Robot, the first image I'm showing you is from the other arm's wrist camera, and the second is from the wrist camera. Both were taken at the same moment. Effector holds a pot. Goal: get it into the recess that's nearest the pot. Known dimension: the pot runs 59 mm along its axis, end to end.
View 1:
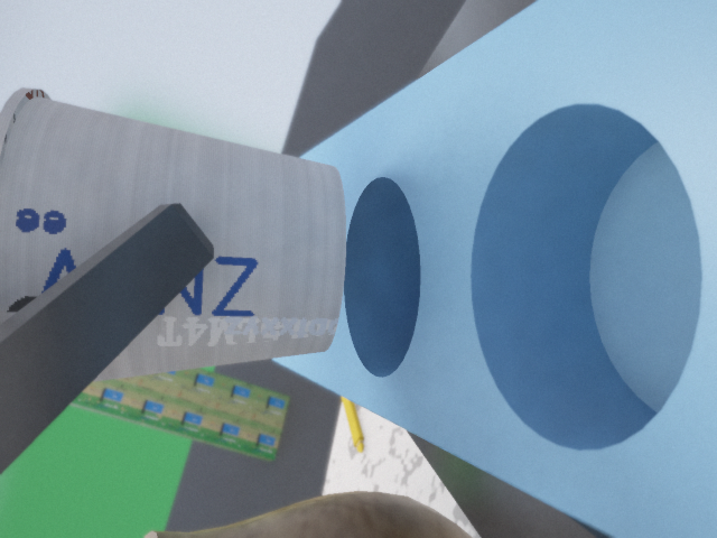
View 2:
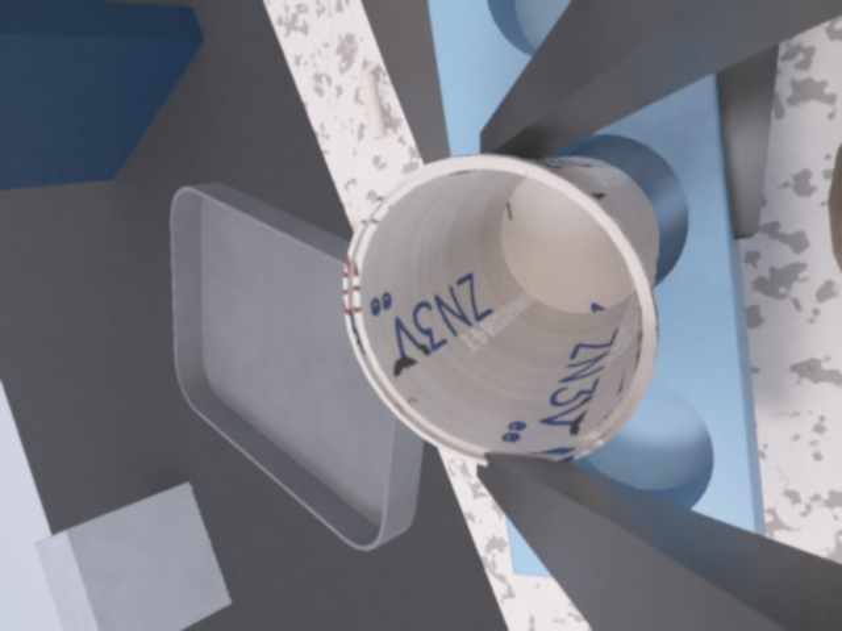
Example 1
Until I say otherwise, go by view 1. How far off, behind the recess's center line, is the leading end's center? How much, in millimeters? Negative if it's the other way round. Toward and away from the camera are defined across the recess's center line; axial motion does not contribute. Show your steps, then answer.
View 1: leading end at [326, 258], recess at [376, 276]
View 2: leading end at [574, 238], recess at [599, 221]
Let g be the gap along the axis, d the offset away from view 1's camera, and s the offset downward in view 1
s ≈ -3.8 mm
In view 1 it looks 10.9 mm out along the axis: 0.92 g + 0.38 d + 0.01 s = 10.9
In view 2 it looks 1.4 mm across the axis (down is positive): 0.95 d + 0.32 s = 1.4
Solving: g = 10.8 mm, d = 2.8 mm
=> +2.8
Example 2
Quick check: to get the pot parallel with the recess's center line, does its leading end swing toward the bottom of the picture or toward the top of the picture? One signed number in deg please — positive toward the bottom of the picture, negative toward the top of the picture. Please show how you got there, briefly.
Leading end at [326, 258]
50 mm back along its center line: [79, 246]
If it were straight, that would be at [75, 254]
The difference has a component of 8.5 px toward the top of the picture
At about 5.14 px/mm, that's 8.5 / 5.14 = 1.7 mm
Its back end leans asin(1.7 / 50) = 2° that way, so its leading end points toward the bottom of the picture
=> -2
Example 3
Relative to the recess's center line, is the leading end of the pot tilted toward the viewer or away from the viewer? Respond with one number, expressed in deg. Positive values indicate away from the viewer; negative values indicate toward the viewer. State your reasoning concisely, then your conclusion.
If it were straight, the pot would be seen about 72° from end-on
It's seen about 80° from end-on
Its back end leans 80 - 72 = 8° away from the viewer, so its leading end points toward the viewer
=> -8
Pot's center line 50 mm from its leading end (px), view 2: [503, 305]
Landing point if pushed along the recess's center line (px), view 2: [585, 233]
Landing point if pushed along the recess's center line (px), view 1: [372, 259]
